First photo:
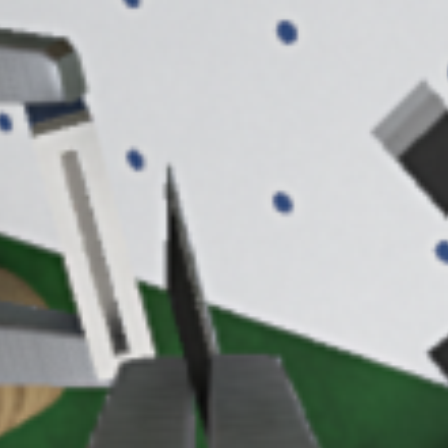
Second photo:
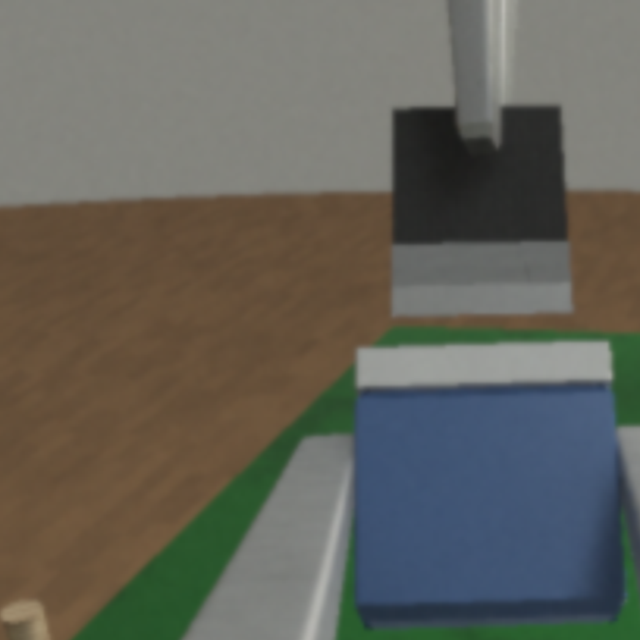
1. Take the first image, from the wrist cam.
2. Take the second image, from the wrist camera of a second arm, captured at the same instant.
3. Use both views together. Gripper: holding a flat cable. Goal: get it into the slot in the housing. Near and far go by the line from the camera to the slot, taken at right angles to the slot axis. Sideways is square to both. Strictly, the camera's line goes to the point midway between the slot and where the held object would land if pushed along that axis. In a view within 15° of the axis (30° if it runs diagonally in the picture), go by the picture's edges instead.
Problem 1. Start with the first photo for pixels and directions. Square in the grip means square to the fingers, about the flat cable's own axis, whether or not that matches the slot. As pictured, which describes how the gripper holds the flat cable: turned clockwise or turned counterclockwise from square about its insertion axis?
It's held turned counterclockwise from square.
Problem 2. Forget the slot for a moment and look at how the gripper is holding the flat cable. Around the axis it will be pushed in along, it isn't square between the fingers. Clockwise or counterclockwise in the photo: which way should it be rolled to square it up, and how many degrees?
clockwise, 12 degrees
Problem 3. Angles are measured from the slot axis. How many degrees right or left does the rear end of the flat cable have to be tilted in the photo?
9° right.
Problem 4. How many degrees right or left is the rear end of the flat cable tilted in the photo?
9° left.
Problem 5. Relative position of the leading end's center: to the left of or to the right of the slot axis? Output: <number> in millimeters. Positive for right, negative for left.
9.6
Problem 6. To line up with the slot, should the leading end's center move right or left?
left
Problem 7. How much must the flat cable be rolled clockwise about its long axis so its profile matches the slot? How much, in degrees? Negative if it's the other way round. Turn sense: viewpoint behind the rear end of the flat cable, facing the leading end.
1
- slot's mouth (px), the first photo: [96, 254]
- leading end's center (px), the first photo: [195, 268]
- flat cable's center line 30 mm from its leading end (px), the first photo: [198, 398]
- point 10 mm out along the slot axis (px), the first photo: [106, 286]
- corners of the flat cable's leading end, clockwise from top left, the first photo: [167, 169], [172, 168], [221, 361], [216, 362]
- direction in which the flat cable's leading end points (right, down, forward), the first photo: [0.03, -0.45, 0.89]
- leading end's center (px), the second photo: [482, 313]
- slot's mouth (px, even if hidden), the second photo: [482, 357]
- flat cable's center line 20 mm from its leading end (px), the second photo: [478, 177]
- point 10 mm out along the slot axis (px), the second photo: [480, 285]
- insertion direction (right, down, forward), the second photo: [0.03, 0.94, -0.34]
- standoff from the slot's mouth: 11.0 mm
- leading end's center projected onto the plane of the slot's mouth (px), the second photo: [485, 388]
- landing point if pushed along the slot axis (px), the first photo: [179, 234]
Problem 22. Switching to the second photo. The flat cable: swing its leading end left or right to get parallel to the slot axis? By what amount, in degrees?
0 deg
